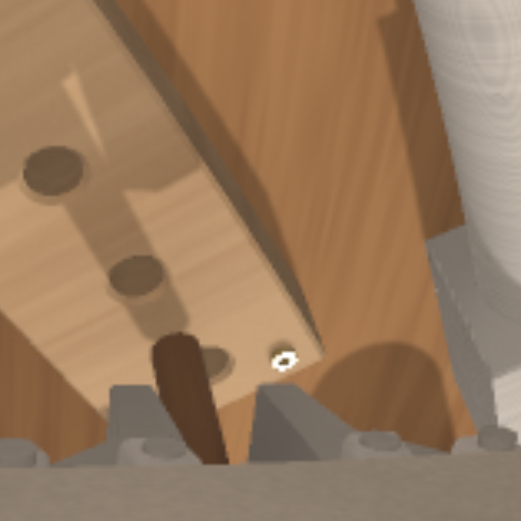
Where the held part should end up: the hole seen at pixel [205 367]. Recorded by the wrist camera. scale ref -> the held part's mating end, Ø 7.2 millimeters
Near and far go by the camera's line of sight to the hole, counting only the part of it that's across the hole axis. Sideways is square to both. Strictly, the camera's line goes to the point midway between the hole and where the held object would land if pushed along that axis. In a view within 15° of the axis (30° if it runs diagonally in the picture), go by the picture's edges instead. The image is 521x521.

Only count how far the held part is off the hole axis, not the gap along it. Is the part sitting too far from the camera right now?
No

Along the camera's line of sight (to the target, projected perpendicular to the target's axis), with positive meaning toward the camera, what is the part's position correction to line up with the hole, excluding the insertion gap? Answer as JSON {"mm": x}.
{"mm": -7.9}

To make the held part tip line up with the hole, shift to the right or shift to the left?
Right

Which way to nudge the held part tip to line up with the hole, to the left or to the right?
Right
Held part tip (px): (175, 350)
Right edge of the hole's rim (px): (229, 361)
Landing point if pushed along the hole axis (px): (172, 338)
